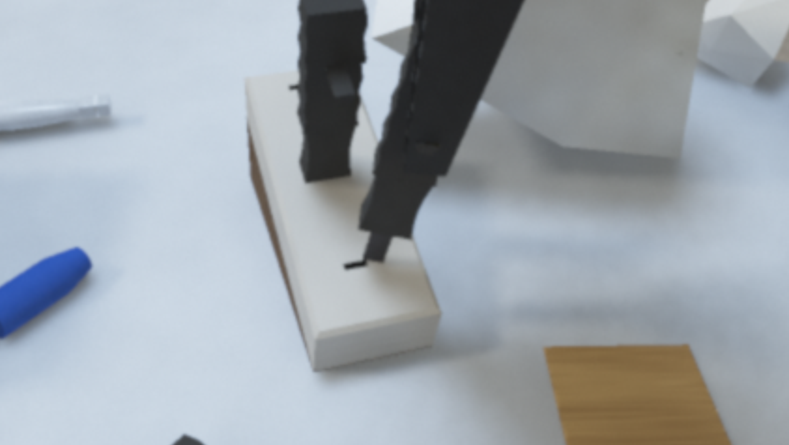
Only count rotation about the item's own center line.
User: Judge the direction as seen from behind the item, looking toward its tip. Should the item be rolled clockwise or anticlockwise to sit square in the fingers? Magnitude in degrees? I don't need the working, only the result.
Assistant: 3.2° anticlockwise
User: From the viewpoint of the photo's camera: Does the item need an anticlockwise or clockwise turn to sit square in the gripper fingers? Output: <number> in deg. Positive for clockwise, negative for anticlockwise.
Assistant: -3.2
